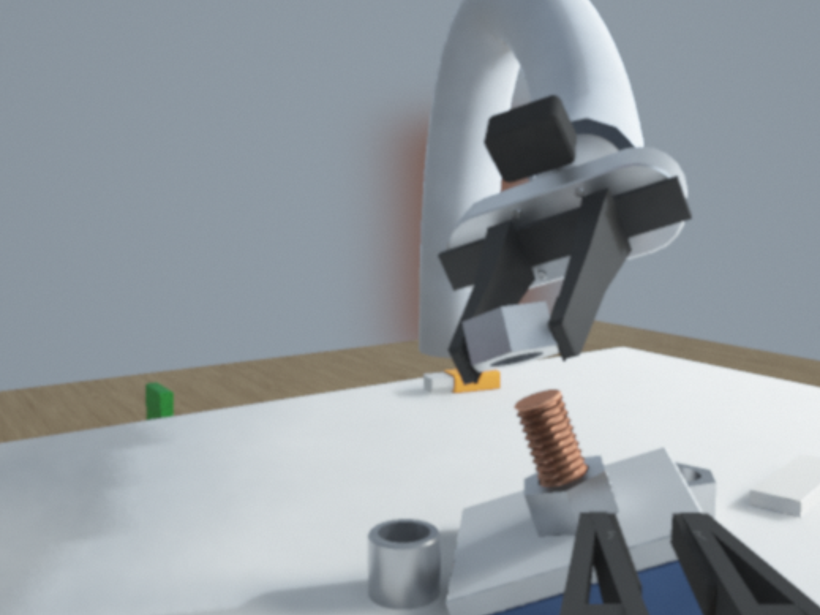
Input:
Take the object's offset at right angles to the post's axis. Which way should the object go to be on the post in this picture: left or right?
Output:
right
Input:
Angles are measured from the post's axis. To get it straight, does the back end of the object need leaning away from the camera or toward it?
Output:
Toward the camera
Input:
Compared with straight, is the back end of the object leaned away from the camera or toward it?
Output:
Away from the camera
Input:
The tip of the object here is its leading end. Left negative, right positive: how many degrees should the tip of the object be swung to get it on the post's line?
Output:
5.3°
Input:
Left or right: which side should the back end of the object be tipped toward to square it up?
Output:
Left
